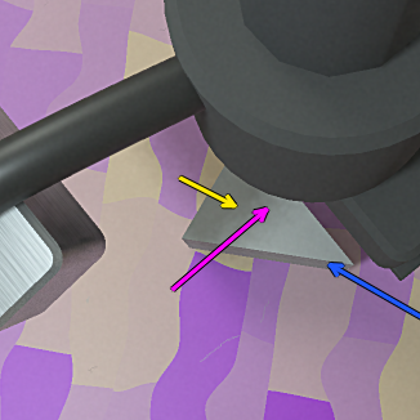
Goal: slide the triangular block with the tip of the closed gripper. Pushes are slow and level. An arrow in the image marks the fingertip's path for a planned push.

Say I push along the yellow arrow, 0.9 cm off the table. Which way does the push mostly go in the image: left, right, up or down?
right

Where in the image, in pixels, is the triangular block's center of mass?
[259, 217]

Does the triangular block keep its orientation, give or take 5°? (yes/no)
yes
